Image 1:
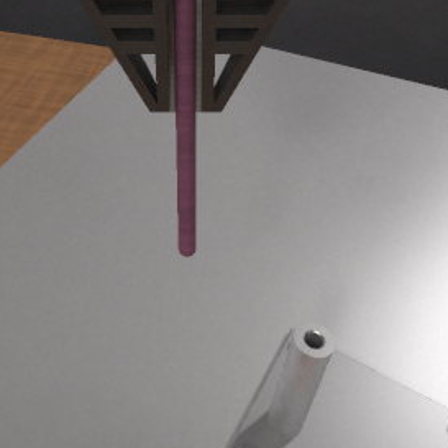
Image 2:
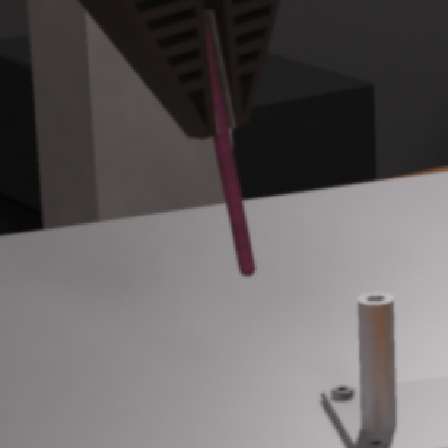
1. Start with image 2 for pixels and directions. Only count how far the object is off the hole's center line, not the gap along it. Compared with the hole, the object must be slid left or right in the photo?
Right

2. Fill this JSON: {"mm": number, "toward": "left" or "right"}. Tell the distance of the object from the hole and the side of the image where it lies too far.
{"mm": 33.6, "toward": "left"}

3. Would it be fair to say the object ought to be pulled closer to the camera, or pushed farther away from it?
pushed

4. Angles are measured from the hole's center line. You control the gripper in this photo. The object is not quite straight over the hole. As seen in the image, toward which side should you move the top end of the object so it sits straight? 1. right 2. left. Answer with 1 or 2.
1

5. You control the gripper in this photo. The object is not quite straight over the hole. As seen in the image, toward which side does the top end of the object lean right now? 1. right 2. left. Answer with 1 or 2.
2
